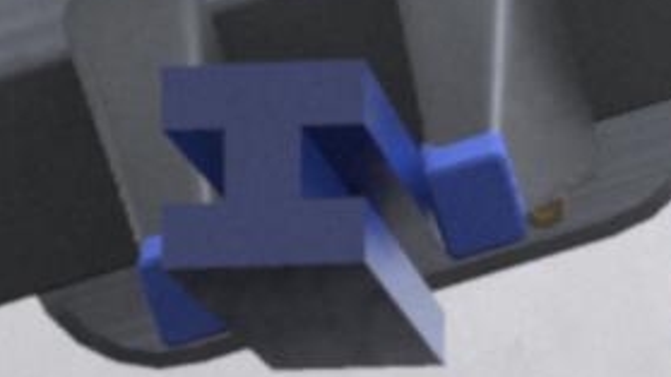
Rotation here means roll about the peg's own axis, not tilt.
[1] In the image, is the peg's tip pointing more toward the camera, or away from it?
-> toward
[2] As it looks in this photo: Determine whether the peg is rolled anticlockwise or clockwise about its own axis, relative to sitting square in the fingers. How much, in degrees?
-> 16 degrees clockwise
